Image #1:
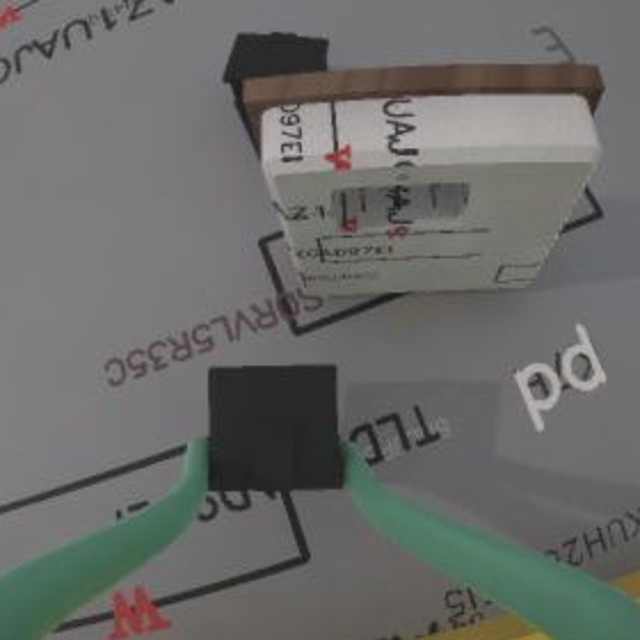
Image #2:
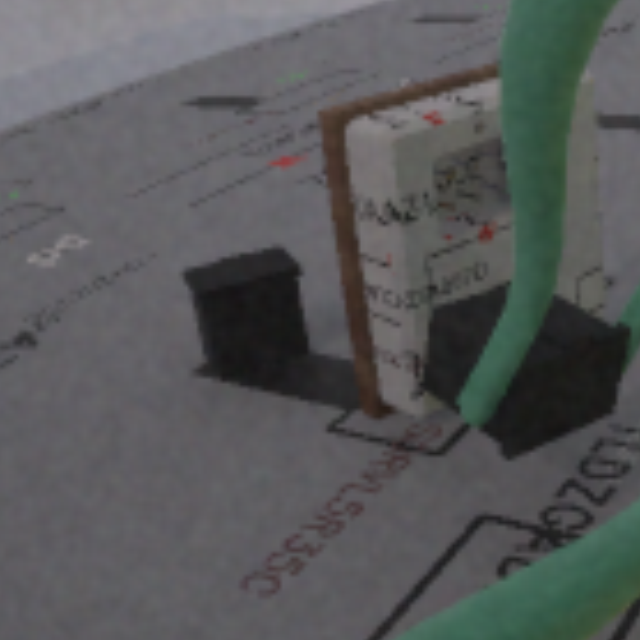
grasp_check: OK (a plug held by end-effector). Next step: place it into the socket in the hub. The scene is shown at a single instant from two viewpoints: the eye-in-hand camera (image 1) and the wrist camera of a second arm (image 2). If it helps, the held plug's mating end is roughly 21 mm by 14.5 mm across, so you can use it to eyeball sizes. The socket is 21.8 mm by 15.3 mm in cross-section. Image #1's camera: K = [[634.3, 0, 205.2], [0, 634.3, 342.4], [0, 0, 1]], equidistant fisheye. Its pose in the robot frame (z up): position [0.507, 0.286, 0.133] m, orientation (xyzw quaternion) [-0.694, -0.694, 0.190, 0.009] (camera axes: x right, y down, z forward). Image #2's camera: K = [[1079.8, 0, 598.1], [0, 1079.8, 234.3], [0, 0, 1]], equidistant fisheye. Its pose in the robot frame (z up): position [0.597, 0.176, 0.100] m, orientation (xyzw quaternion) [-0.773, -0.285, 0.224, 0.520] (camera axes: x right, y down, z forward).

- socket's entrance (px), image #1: [400, 208]
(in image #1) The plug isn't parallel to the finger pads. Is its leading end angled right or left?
left
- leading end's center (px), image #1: [273, 368]
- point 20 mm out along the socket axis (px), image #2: [565, 205]
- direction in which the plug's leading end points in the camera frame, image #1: [-0.01, -0.99, 0.11]
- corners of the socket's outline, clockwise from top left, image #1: [329, 188], [472, 182], [461, 227], [336, 232]
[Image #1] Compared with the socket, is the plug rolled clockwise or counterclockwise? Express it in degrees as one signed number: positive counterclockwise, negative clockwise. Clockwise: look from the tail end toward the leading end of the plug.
-7
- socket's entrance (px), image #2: [484, 184]
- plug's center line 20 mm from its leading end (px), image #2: [571, 392]
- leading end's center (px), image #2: [477, 333]
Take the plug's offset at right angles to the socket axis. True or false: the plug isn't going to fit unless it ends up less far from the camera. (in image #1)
True
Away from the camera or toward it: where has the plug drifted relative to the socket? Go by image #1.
Away from it
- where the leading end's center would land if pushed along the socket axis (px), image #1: [273, 250]
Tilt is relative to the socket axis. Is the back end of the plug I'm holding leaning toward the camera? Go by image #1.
No.
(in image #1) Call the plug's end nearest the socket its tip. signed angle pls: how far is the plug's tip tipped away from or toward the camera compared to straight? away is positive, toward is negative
-10°
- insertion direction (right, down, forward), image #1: [0.04, -0.96, 0.28]
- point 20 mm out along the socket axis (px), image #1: [410, 328]
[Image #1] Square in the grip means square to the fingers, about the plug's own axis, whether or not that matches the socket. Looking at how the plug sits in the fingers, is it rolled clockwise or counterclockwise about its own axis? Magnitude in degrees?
counterclockwise, 7°
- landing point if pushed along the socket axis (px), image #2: [390, 297]
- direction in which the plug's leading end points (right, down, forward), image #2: [-0.73, -0.37, 0.57]
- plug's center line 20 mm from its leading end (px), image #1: [274, 484]
